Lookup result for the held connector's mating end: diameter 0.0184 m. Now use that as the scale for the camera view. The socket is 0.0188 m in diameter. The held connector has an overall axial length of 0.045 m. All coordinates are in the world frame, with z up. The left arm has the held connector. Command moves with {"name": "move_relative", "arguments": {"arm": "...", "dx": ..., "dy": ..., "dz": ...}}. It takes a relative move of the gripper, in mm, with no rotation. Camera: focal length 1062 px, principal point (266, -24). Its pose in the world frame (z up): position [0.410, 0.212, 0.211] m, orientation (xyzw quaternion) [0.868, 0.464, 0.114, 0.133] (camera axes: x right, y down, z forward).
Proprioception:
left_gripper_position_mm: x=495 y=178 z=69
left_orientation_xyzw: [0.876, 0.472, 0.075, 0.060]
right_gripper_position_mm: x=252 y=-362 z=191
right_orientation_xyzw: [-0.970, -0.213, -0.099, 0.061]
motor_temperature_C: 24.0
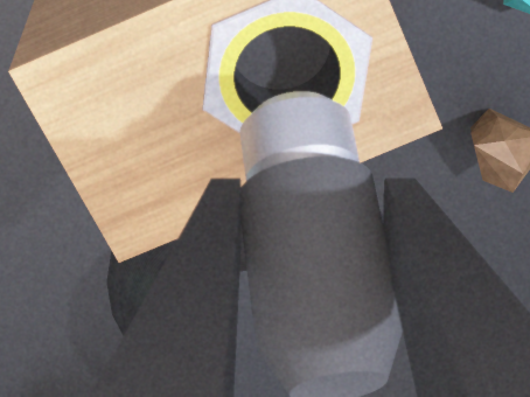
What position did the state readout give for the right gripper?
x=252 y=-362 z=191
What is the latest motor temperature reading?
24.0 C
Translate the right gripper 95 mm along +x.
{"name": "move_relative", "arguments": {"arm": "right", "dx": 95, "dy": 0, "dz": 0}}
